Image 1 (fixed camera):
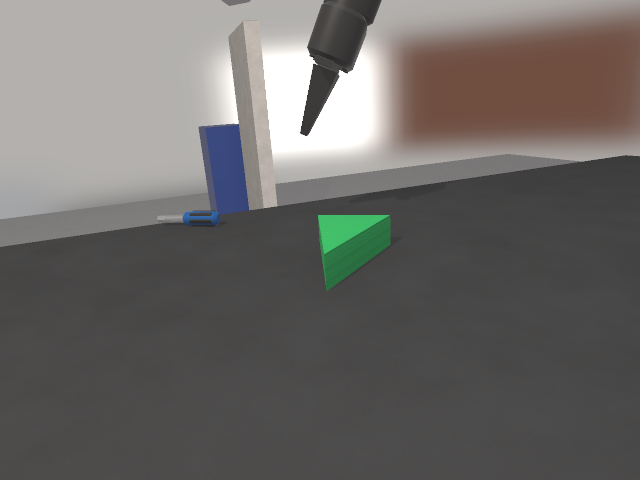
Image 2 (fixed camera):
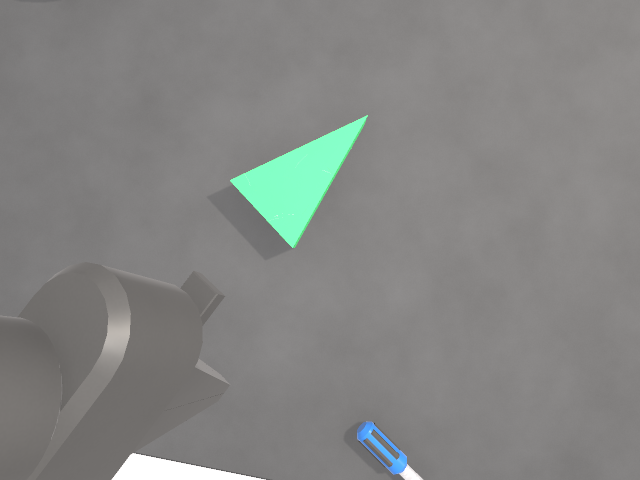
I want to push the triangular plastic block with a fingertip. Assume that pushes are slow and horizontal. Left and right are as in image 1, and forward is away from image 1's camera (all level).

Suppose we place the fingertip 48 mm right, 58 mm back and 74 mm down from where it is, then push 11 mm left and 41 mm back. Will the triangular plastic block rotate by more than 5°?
No
